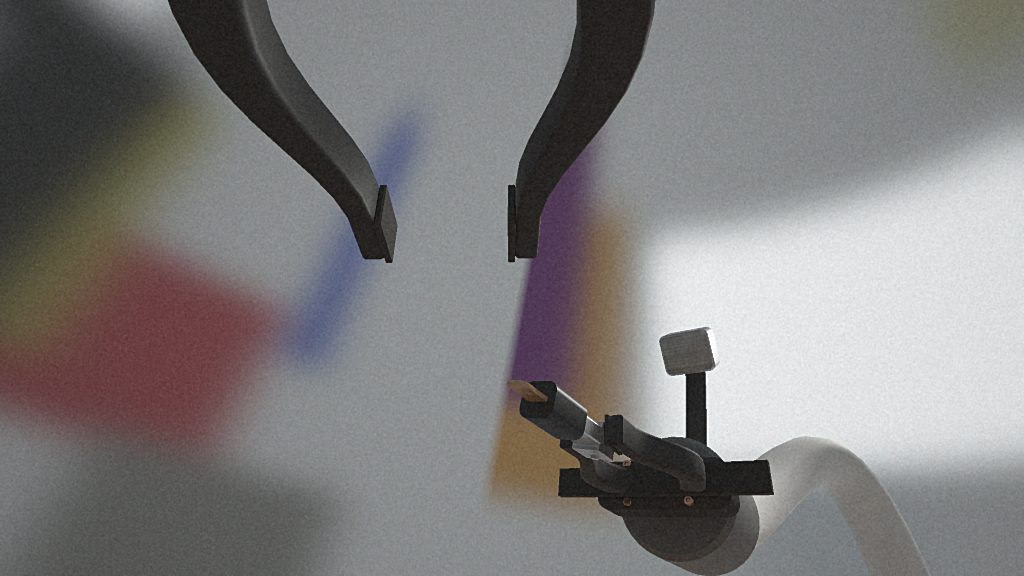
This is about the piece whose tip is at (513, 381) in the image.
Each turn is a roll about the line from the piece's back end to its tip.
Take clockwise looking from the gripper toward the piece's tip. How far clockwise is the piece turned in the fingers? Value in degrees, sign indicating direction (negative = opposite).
-8
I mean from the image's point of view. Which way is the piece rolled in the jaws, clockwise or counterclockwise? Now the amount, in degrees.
Clockwise, 8°
